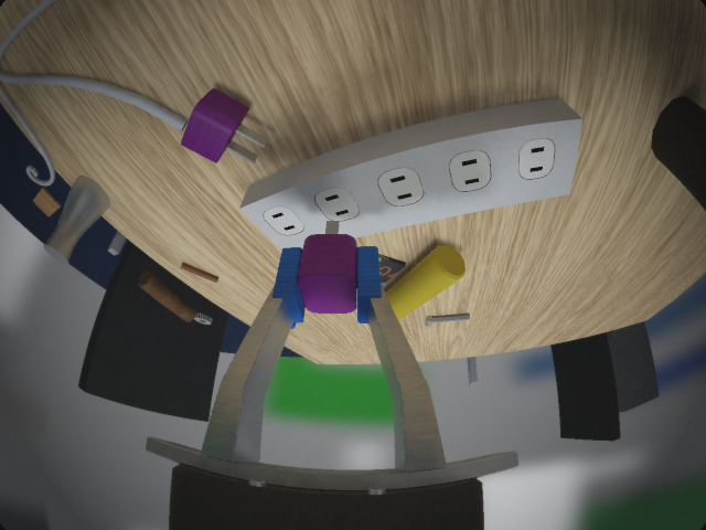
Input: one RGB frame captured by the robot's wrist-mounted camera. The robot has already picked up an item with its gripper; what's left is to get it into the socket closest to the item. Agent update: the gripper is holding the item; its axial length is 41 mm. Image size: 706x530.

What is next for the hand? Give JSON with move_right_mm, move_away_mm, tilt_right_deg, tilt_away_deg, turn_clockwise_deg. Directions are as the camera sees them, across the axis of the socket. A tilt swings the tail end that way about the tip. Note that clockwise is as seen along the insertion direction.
{"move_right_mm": 0.1, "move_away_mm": -1.3, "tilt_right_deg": -1, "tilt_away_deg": 9, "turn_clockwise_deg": -23}
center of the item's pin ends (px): (333, 230)
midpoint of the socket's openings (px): (337, 205)
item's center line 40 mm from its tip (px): (328, 294)
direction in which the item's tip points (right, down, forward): [0.01, -0.76, 0.65]
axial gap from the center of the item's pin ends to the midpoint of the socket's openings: 0.0173 m
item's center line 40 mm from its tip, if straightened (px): (326, 301)
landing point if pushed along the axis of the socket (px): (336, 206)
